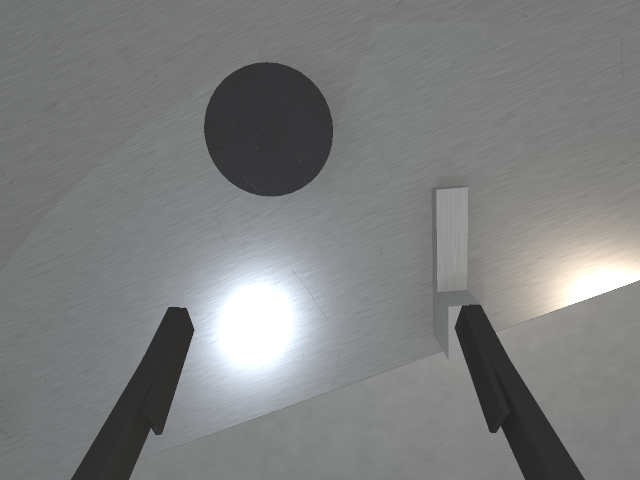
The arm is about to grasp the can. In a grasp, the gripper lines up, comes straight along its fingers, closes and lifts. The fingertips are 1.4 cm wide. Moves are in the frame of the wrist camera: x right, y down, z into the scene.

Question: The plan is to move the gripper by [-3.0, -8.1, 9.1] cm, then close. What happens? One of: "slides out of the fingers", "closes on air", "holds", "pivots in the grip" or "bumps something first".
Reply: holds

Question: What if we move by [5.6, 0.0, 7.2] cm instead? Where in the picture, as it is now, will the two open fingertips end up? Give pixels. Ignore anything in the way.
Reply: [329, 292] and [509, 291]

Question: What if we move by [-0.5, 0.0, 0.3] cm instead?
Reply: [180, 317] and [441, 314]

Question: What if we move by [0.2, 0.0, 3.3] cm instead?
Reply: [218, 304] and [436, 302]

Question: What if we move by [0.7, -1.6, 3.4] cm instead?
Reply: [229, 269] and [446, 267]

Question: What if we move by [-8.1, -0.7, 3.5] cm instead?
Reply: [48, 289] and [263, 287]

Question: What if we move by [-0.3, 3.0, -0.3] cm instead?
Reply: [181, 398] and [452, 396]

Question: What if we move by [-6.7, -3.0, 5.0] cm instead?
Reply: [96, 241] and [294, 239]

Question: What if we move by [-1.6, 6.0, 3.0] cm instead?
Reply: [177, 433] and [399, 432]
